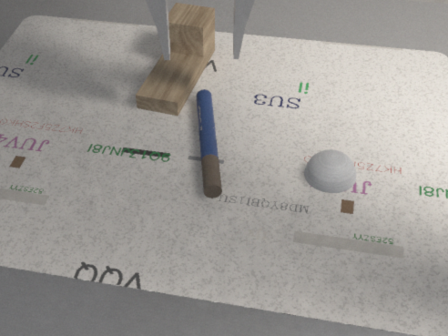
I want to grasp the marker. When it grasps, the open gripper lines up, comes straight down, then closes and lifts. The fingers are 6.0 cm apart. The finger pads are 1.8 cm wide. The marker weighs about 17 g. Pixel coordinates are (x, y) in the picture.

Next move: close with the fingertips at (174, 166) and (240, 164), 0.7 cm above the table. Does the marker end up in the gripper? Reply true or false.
true
